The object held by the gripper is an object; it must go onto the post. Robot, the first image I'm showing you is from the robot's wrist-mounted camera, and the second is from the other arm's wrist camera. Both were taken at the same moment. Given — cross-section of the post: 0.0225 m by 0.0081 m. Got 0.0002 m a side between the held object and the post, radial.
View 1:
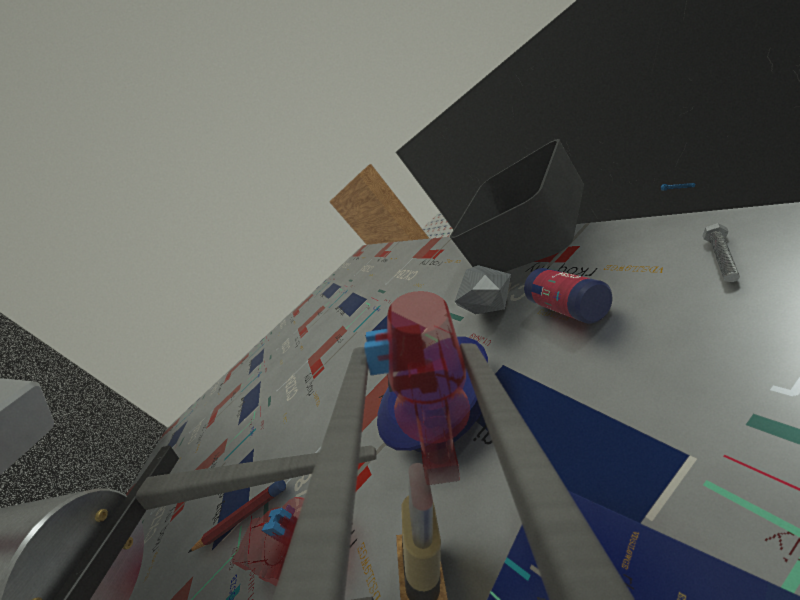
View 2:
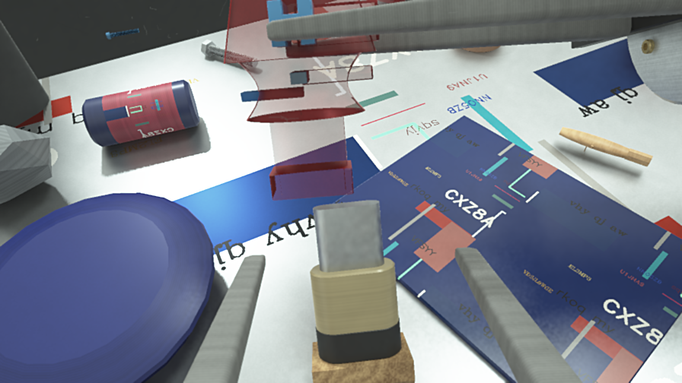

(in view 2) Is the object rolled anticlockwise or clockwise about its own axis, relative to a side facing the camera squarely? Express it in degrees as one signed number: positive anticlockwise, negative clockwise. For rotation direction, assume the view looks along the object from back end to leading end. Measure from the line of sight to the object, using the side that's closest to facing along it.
-4
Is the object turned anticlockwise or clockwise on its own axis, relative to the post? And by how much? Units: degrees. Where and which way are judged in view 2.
Clockwise, 3 degrees
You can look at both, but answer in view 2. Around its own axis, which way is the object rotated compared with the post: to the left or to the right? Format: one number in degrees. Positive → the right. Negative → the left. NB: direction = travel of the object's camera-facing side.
-3
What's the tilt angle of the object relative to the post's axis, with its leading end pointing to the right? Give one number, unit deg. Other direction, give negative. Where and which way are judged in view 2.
-1
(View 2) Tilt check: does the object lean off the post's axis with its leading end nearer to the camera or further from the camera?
Further
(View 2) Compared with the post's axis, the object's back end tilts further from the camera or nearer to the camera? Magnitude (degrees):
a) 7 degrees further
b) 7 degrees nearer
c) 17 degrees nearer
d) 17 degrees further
b
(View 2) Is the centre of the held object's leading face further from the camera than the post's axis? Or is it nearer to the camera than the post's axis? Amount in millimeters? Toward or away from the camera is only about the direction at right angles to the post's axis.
Further, 10 mm
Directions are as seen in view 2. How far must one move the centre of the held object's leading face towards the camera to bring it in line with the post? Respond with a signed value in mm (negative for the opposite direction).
10
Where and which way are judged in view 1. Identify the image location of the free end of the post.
(420,485)
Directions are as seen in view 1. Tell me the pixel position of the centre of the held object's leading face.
(438,455)
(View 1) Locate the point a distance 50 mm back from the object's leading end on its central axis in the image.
(424,358)
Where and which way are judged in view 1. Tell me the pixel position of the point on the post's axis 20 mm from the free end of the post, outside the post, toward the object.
(419,447)
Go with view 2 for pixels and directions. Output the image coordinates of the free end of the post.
(346,204)
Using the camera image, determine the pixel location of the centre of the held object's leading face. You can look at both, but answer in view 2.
(313,191)
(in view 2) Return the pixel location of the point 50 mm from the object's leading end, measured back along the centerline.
(298,44)
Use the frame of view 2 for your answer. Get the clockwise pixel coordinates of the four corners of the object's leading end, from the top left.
(276,189), (352,183), (354,194), (272,201)
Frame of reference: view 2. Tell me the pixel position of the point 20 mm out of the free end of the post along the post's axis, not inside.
(340,145)
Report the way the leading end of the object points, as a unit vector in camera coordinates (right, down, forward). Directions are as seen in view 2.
[0.08, 0.95, 0.30]
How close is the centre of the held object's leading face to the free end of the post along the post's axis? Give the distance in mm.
4 mm
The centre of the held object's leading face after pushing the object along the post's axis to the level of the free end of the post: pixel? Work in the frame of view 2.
(315,202)
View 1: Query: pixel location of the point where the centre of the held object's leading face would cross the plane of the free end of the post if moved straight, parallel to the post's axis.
(438,462)
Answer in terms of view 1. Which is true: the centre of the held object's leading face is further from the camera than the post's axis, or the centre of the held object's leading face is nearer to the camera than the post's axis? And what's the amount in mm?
Further, 12 mm
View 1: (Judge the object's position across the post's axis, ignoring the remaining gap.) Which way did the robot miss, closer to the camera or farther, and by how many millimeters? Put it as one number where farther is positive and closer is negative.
+12 mm
